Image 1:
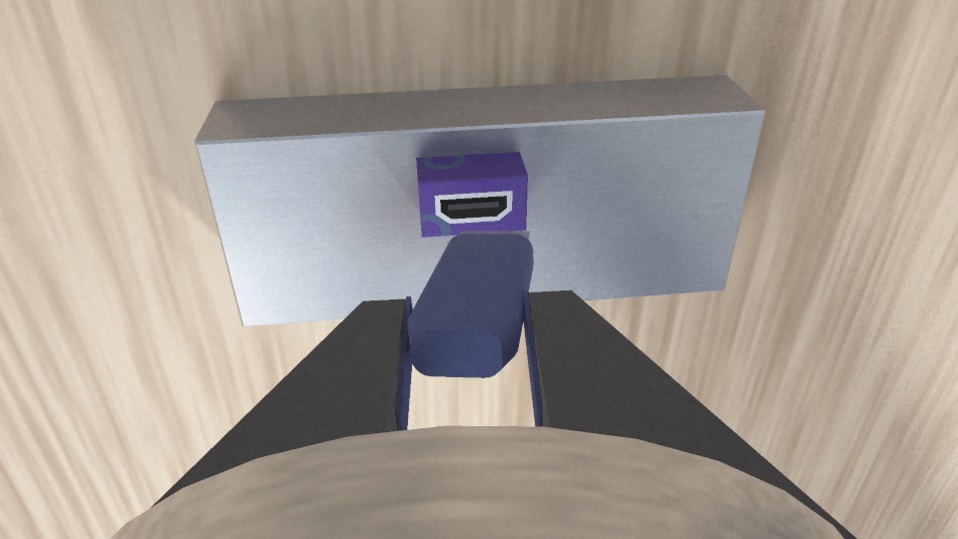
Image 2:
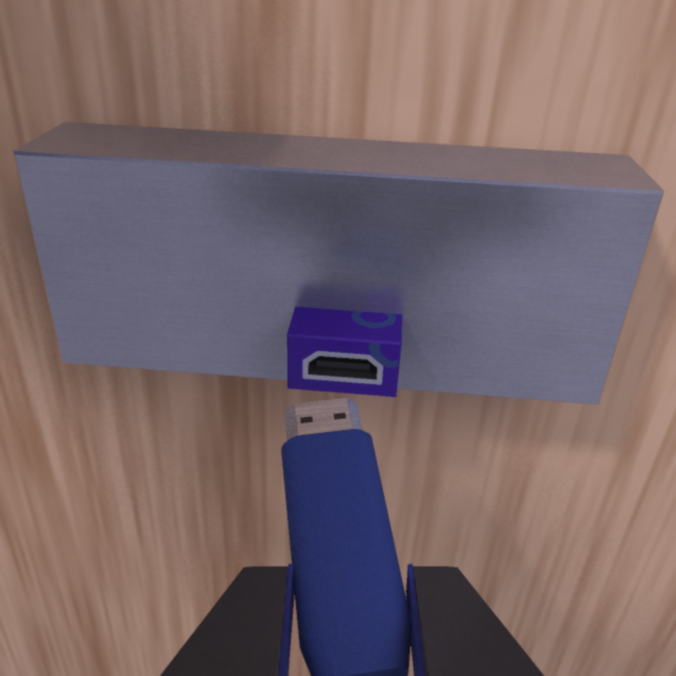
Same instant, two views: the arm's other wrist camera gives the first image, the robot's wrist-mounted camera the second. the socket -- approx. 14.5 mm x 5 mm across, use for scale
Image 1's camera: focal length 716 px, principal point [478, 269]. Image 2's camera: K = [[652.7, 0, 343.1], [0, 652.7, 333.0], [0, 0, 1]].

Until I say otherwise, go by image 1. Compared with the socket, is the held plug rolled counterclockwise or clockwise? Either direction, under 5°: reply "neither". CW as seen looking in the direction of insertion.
neither

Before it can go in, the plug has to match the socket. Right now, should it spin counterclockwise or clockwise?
clockwise

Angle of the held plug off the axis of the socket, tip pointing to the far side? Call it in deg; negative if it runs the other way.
16

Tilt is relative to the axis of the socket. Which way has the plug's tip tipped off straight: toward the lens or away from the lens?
Away from the lens, by 16°.

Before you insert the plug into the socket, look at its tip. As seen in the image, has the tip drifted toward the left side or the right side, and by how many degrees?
The right side, 11 degrees
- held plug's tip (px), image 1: [495, 241]
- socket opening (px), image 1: [473, 207]
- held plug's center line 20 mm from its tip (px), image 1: [482, 277]
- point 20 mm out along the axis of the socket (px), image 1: [484, 258]
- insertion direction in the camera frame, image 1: [-0.10, -0.57, 0.82]
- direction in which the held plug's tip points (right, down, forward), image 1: [0.14, -0.36, 0.92]
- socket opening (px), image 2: [342, 367]
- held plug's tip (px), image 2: [320, 407]
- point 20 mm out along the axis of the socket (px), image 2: [333, 429]
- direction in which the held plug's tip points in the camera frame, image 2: [-0.14, -0.71, 0.69]
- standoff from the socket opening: 13.9 mm
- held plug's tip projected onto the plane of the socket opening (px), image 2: [328, 365]
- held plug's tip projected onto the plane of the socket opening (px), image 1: [487, 207]

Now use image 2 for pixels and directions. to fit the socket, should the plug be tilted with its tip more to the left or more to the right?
right

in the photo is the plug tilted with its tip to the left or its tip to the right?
left

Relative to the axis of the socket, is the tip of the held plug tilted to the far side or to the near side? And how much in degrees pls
12° to the near side

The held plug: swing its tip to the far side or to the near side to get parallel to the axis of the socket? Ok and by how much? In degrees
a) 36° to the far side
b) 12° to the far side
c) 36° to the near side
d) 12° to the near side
b
